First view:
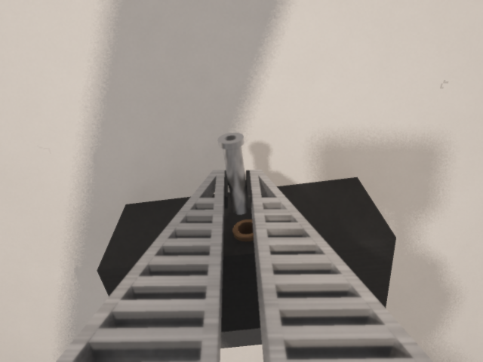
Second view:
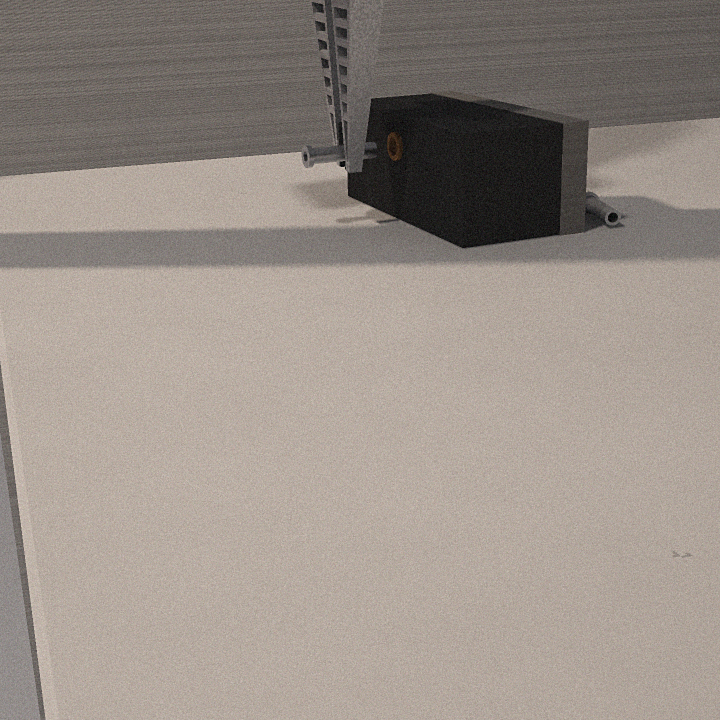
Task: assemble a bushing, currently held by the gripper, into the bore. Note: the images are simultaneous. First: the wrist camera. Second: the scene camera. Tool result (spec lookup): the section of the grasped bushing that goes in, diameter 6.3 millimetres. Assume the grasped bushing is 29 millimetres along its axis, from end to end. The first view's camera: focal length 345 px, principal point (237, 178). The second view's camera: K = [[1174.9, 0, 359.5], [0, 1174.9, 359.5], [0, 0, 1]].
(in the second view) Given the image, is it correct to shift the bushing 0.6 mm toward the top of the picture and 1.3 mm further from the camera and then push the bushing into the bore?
Yes. It's already straight, so go ahead.
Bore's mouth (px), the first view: (247, 227)
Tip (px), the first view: (240, 209)
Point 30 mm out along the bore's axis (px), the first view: (237, 158)
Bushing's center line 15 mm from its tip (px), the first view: (235, 174)
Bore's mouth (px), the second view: (392, 146)
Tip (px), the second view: (374, 149)
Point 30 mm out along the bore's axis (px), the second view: (322, 153)
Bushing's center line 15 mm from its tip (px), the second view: (338, 153)
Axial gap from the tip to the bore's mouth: 8.6 mm
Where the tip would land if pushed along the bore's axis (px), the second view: (394, 147)
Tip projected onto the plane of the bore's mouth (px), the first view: (243, 227)
